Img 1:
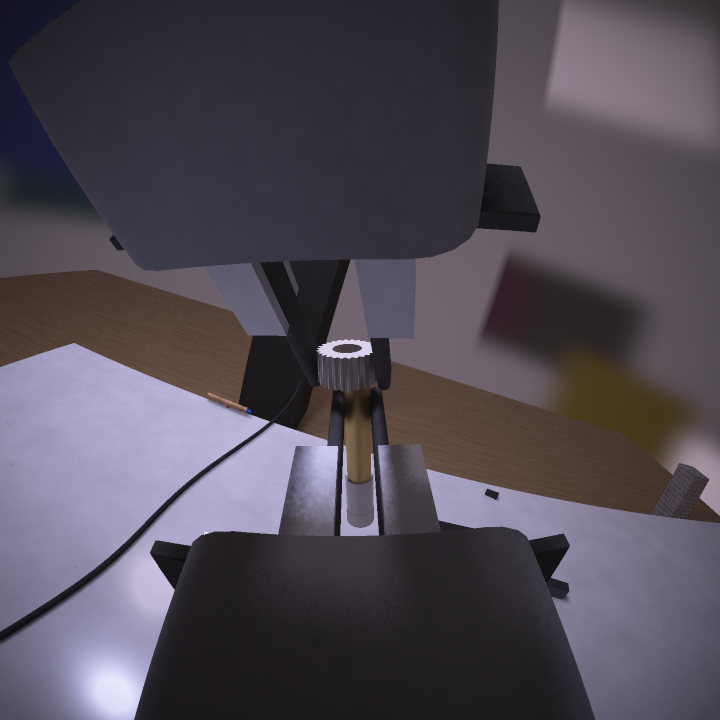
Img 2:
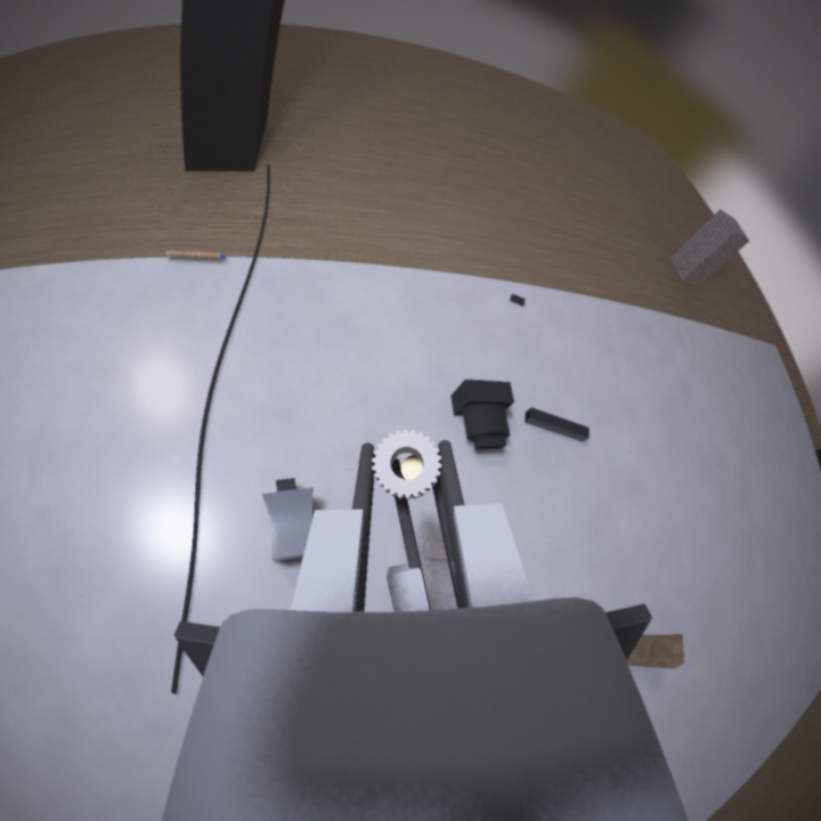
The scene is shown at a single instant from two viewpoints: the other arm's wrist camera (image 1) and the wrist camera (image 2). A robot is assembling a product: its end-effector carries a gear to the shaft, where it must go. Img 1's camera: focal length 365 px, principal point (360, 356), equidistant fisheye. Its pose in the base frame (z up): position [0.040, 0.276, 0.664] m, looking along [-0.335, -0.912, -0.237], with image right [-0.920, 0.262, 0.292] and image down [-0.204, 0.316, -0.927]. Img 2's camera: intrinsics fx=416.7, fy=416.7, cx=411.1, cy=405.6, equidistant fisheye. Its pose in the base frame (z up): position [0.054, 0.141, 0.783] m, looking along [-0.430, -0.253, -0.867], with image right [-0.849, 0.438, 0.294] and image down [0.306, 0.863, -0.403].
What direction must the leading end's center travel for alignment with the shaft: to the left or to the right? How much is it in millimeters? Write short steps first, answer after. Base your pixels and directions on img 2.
Leading end at (406, 468), shaft at (416, 468)
Gap along the axis ≈ 1.2 mm
Pushed straight on, it lands at (406, 468)
Its miss has a component of 9.3 px to the left
Scale that way ≈ 2.21 px/mm
Offset = 9.3 / 2.21 = 4.2 mm
Answer: right, 4.2 mm
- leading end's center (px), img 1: (348, 379)
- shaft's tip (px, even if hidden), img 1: (356, 381)
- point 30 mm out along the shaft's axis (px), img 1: (355, 321)
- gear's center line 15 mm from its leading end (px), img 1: (347, 349)
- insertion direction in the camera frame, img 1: [0.02, 0.94, 0.33]
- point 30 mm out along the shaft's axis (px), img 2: (417, 457)
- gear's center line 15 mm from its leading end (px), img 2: (406, 463)
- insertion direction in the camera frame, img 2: [-0.01, 0.28, 0.96]
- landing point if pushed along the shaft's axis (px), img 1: (348, 381)
